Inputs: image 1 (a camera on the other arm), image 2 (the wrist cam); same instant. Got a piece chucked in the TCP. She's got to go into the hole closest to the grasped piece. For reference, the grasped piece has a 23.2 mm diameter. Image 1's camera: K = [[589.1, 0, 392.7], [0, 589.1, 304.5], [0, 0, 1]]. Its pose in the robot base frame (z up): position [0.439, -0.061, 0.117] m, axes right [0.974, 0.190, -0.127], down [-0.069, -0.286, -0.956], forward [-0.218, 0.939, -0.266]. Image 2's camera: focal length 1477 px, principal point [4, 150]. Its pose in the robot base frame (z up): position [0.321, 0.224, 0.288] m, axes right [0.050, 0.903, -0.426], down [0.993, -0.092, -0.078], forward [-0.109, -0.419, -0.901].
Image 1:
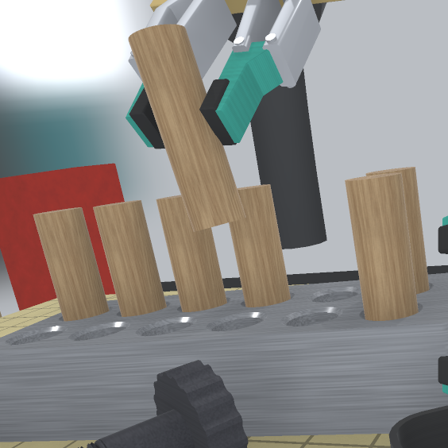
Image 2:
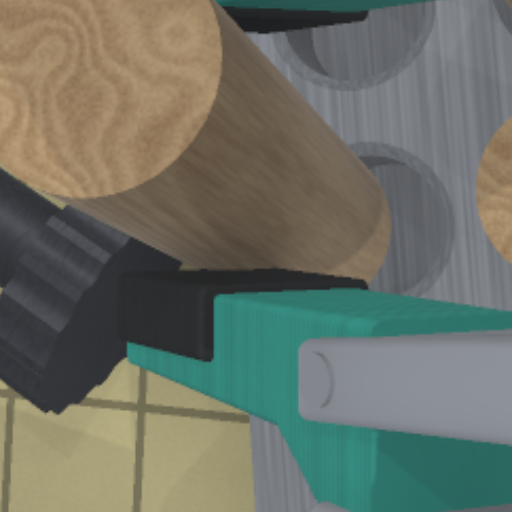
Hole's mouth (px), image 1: [237, 321]
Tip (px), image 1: [220, 224]
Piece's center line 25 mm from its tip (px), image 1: [201, 168]
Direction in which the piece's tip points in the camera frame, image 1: [0.26, 0.94, 0.21]
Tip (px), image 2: [303, 227]
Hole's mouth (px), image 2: [366, 227]
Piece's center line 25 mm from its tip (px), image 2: [255, 190]
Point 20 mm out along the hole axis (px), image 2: [339, 223]
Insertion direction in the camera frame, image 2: [0.43, 0.08, 0.90]
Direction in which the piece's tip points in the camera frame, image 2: [0.41, 0.22, 0.89]
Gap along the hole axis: 44.3 mm
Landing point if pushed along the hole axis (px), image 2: [370, 235]
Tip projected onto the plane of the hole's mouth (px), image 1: [240, 320]
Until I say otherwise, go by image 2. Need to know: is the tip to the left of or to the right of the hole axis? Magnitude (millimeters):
Right, 0.6 mm
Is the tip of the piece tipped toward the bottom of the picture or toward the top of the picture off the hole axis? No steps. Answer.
Down
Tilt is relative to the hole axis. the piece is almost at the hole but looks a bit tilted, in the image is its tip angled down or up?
its tip is angled down.
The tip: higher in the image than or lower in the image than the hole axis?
Lower
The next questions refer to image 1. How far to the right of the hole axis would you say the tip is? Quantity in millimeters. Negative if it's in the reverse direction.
1.5
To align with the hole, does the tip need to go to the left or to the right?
Left
